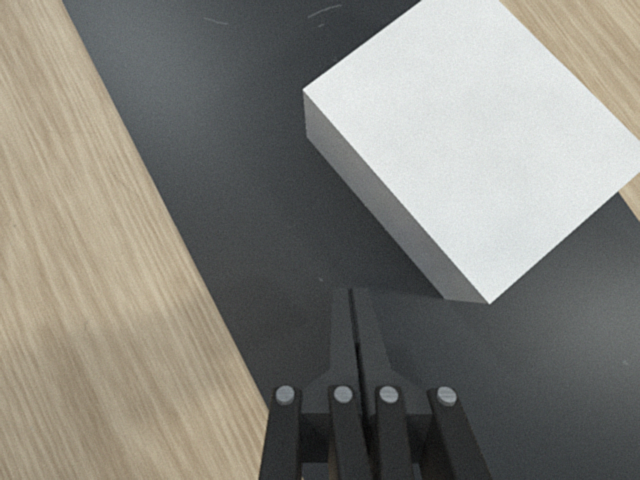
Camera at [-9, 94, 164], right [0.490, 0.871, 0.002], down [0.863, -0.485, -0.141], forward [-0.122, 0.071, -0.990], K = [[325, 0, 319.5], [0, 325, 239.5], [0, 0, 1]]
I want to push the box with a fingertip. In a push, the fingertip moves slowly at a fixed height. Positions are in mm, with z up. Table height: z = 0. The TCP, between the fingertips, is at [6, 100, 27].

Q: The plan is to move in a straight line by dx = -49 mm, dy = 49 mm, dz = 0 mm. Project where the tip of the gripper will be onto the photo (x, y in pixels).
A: [389, 156]

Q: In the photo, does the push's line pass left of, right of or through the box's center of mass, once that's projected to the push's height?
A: Left of it

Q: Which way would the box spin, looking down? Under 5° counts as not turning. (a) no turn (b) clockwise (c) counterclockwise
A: b
